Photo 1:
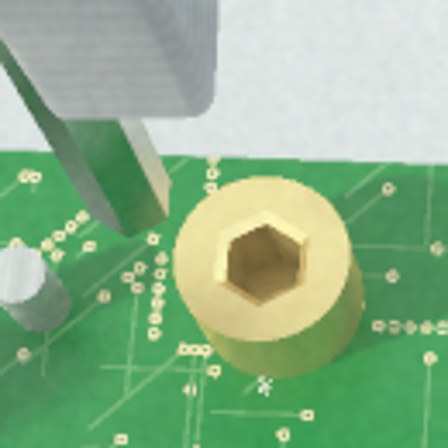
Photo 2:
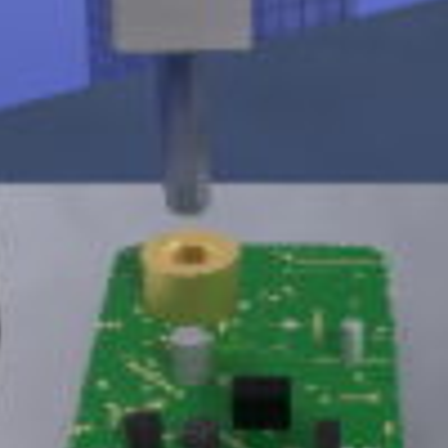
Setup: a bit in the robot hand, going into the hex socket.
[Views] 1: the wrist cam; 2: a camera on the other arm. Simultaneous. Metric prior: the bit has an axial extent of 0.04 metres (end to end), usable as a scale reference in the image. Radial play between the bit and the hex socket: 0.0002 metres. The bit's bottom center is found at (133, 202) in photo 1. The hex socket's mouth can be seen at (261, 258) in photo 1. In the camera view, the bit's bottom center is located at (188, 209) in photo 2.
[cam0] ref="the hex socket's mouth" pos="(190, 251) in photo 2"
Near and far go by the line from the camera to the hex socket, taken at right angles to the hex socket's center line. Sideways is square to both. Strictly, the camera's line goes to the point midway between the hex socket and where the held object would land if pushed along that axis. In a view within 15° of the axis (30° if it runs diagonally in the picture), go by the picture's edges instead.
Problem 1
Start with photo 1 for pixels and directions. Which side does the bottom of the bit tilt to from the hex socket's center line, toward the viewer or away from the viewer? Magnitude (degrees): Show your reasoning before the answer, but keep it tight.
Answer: If it were straight, the bit would be seen about 31° from end-on
It's seen about 31° from end-on
Its upper end leans 31 - 31 = 0°
So: 0°

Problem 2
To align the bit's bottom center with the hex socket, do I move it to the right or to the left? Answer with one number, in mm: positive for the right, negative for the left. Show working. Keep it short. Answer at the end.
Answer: Bottom at (133, 202), hex socket at (261, 258)
Gap along the axis ≈ 11.6 mm
Pushed straight in, it lands at (169, 262)
Its miss has a component of 83.3 px to the left
Scale that way ≈ 11.18 px/mm
Offset = 83.3 / 11.18 = 7.5 mm
So: 7.5

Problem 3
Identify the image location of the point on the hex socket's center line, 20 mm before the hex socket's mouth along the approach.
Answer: (210, 146)

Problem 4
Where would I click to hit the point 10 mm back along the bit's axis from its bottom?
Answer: (99, 138)

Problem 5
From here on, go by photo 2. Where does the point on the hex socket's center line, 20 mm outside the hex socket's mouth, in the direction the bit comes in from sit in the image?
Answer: (185, 138)

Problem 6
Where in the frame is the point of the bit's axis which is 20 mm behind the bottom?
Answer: (180, 88)

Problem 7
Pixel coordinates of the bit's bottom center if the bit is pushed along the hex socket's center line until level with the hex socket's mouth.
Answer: (191, 275)

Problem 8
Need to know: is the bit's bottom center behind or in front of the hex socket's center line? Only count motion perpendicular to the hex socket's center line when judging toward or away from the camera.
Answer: in front

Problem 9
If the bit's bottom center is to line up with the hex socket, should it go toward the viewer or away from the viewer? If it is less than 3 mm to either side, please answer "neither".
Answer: away
